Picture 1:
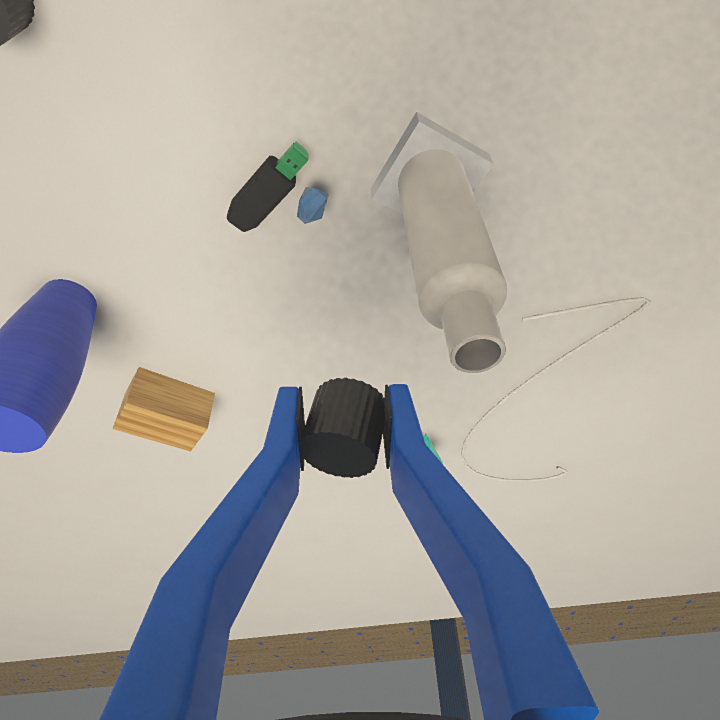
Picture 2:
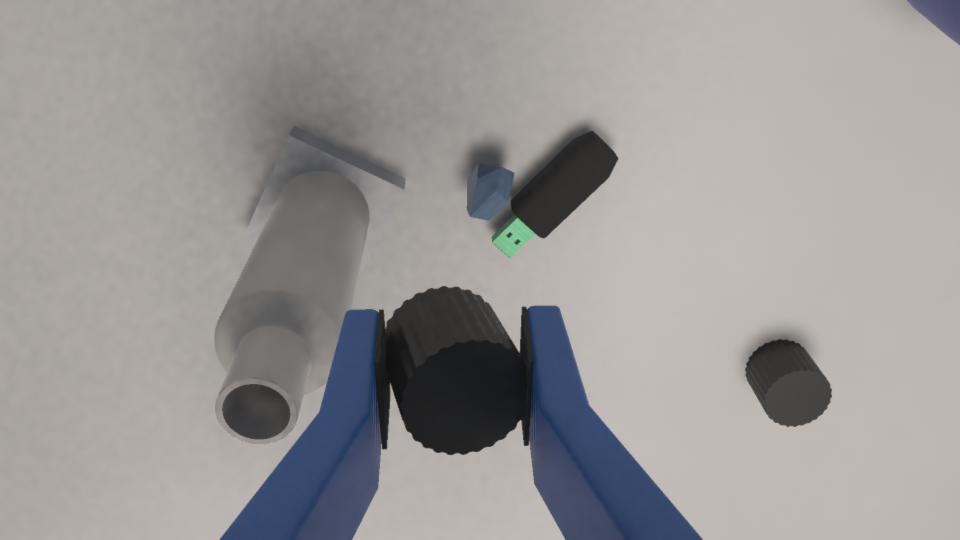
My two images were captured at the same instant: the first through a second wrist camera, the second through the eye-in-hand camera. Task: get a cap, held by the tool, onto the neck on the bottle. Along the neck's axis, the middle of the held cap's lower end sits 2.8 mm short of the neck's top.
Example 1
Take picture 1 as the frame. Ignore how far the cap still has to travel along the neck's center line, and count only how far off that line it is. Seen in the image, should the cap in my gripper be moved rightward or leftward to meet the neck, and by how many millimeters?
Rightward, 39.3 mm
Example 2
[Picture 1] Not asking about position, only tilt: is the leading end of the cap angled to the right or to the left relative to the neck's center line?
right
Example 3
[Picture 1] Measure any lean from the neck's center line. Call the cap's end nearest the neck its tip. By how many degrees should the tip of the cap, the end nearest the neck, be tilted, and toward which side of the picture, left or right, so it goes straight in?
13° to the left
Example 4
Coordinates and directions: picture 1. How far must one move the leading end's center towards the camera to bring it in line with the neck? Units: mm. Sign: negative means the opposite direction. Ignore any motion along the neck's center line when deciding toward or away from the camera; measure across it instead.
+10.4
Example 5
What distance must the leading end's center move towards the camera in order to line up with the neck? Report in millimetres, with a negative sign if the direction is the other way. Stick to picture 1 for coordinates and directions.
+10.4
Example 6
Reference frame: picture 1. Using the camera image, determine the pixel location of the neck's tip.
(478, 355)
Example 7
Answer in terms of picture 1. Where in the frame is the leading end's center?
(351, 402)
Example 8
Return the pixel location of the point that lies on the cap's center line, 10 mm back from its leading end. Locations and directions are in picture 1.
(344, 428)
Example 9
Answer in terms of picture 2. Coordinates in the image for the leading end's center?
(440, 340)
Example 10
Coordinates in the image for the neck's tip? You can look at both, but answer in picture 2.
(256, 412)
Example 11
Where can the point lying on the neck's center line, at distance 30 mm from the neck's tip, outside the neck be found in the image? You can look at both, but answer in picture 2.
(220, 518)
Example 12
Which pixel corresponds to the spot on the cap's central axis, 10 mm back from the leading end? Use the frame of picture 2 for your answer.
(453, 368)
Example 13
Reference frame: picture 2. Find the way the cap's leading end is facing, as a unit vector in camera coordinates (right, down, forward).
[-0.26, -0.42, 0.87]
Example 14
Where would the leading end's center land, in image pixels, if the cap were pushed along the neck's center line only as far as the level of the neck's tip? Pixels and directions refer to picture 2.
(440, 333)
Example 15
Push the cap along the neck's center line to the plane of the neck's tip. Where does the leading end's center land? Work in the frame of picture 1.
(351, 395)
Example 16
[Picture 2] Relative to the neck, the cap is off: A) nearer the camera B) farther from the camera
A
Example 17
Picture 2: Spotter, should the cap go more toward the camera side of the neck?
No
